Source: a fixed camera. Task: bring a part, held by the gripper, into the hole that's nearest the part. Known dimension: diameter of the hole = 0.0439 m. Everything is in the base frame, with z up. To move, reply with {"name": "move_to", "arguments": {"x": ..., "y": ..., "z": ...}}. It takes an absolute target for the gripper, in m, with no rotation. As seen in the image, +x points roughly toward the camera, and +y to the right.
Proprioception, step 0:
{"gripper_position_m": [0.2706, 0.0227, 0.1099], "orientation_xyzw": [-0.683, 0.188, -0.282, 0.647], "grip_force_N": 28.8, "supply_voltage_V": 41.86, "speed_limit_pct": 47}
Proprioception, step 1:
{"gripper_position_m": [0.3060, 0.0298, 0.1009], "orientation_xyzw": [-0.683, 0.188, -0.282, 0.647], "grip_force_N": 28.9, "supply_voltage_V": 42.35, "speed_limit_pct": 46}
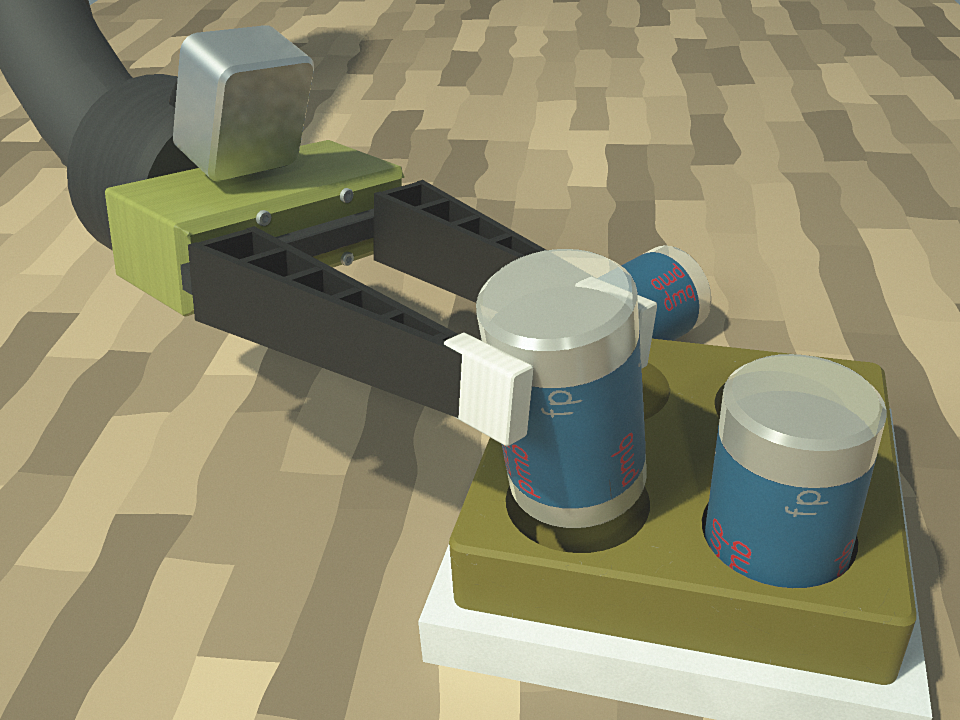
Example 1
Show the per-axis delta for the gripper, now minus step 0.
[0.0354, 0.0071, -0.0090]
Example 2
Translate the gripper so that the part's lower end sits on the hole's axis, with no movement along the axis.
{"name": "move_to", "arguments": {"x": 0.3066, "y": 0.0298, "z": 0.1009}}
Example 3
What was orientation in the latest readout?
[-0.683, 0.188, -0.282, 0.647]
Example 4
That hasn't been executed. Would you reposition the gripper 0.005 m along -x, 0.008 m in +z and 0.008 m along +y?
{"name": "move_to", "arguments": {"x": 0.3010, "y": 0.0378, "z": 0.1089}}
